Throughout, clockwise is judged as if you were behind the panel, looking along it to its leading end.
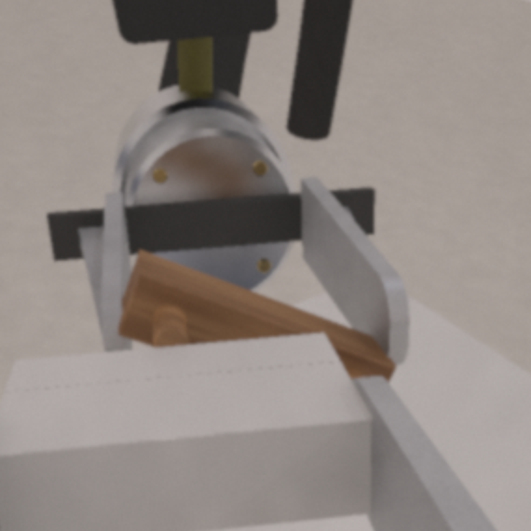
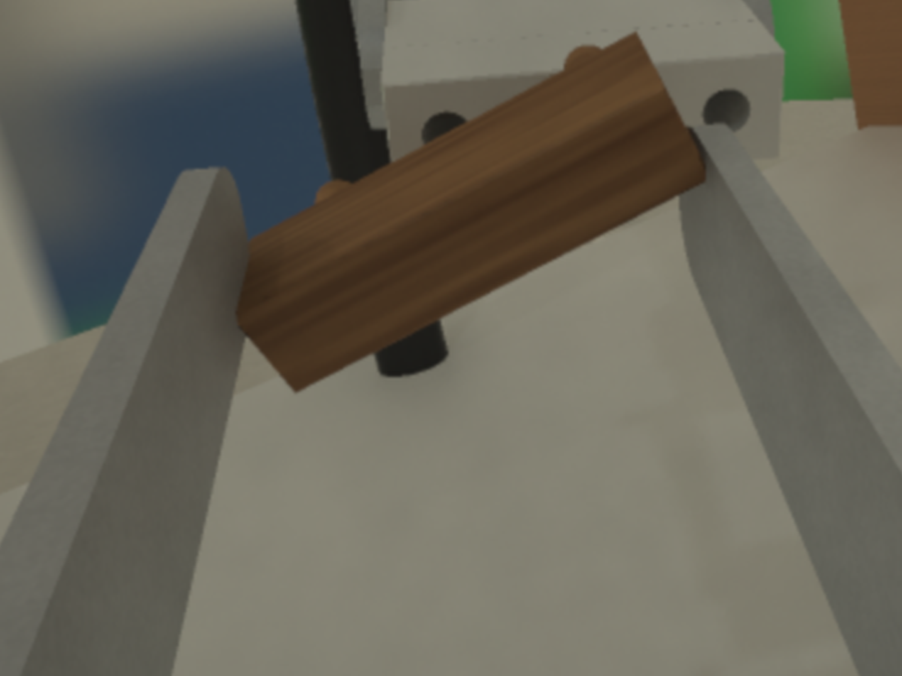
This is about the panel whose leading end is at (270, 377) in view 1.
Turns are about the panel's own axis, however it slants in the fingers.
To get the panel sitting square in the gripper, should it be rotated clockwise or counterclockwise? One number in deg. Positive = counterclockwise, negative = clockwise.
-25
